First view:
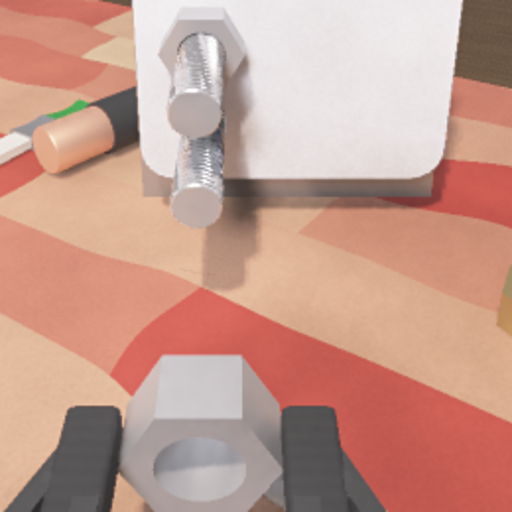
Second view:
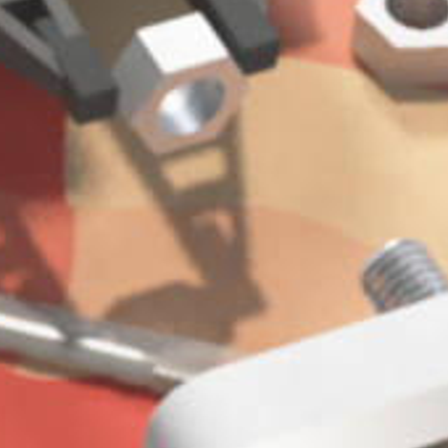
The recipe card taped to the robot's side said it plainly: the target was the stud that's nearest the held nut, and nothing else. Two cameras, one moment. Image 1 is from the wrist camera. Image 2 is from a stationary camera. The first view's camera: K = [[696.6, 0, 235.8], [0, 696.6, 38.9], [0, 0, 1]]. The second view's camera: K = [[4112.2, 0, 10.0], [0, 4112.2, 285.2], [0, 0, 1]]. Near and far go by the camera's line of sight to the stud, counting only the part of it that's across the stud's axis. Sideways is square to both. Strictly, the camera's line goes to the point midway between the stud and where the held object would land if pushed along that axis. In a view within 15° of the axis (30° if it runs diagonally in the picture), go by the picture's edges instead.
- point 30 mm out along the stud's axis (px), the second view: x=280, y=223
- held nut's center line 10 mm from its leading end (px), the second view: x=163, y=65
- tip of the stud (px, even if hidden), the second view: x=369, y=359
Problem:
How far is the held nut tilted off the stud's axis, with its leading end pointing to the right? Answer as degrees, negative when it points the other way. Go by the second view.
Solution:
1
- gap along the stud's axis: 54.7 mm
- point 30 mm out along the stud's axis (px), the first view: x=187, y=304
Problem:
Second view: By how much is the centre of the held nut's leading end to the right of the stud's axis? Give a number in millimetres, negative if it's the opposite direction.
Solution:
-1.8
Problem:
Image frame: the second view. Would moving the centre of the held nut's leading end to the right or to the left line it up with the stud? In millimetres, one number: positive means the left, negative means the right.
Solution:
-1.8
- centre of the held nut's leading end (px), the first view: x=203, y=403
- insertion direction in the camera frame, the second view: [0.42, 0.71, -0.56]
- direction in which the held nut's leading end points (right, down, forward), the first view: [0.00, -0.39, 0.92]
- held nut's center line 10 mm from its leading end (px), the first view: x=199, y=468
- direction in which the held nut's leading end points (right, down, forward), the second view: [0.42, 0.69, -0.58]
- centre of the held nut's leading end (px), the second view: x=191, y=106
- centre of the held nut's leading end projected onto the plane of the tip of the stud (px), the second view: x=349, y=350
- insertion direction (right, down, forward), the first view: [0.00, -0.36, 0.93]
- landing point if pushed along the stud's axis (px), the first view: x=214, y=191
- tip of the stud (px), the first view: x=196, y=207
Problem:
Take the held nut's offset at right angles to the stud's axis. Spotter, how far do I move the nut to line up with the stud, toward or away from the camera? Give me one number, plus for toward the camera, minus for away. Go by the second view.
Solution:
-5.5 mm
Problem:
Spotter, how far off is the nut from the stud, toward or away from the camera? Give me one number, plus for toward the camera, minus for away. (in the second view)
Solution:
+5.5 mm
